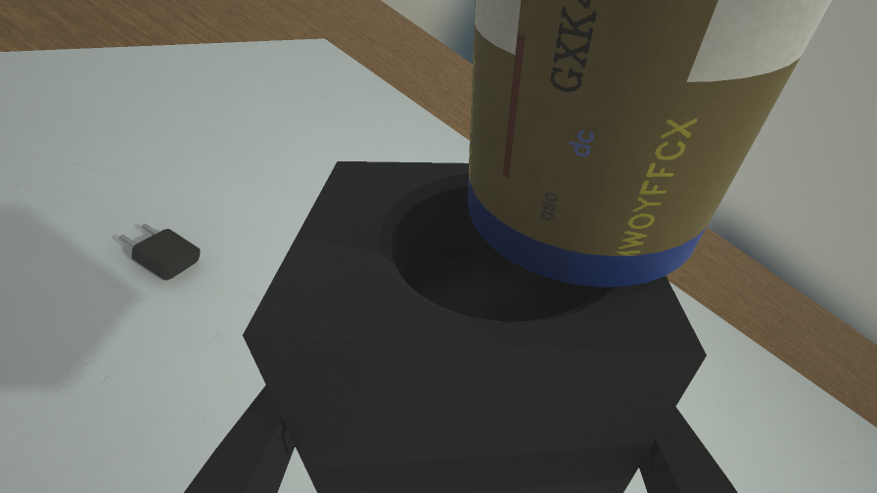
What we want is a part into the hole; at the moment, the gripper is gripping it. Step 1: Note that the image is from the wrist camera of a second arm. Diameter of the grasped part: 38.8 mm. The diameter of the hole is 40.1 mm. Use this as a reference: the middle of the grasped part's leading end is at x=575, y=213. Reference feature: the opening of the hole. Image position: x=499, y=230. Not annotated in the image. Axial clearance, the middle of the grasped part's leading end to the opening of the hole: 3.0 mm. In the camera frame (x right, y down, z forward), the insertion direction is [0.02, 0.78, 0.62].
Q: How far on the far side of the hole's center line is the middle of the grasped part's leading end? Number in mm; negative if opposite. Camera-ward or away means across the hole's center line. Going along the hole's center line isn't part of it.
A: 4

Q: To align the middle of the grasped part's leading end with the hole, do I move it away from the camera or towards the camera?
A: Towards

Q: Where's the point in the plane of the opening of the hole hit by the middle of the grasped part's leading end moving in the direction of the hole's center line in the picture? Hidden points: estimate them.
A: x=572, y=226

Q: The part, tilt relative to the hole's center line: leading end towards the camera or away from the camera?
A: Away

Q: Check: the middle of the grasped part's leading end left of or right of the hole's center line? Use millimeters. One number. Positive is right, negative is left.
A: 13

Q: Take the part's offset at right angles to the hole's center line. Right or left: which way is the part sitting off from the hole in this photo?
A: right

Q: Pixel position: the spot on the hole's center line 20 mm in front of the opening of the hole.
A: x=508, y=126

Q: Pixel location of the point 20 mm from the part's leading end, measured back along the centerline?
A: x=603, y=107

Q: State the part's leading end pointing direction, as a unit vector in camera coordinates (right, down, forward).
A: [0.02, 0.73, 0.69]

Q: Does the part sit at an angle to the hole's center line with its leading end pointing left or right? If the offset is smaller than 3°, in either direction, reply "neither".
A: neither
